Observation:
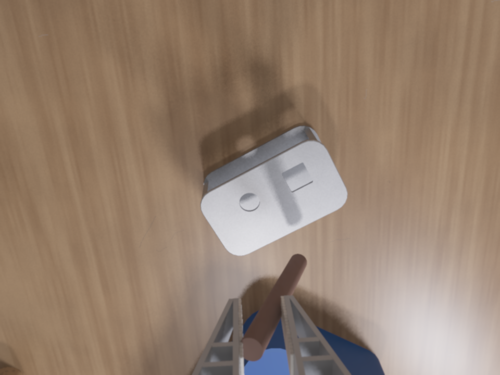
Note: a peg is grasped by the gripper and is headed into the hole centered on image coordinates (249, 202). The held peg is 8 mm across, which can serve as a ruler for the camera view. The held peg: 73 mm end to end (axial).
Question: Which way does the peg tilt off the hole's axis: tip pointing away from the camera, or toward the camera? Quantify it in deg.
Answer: 13° away
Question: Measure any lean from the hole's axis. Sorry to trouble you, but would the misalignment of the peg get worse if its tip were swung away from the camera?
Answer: Yes
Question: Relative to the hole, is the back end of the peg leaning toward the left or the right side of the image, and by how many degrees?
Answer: Toward the left side, 18 degrees
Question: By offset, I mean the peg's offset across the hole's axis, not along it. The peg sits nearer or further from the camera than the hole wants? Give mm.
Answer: Further, 26.1 mm.
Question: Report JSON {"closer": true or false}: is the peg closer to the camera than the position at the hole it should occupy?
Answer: {"closer": false}
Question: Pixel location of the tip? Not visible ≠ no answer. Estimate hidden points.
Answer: (298, 261)
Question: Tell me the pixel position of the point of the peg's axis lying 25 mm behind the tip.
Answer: (286, 284)
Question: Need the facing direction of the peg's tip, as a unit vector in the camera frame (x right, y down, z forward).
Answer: [0.30, -0.21, 0.93]
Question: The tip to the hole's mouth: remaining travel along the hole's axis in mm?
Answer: 18.1 mm
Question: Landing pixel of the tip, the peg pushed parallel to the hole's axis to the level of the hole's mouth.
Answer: (293, 242)
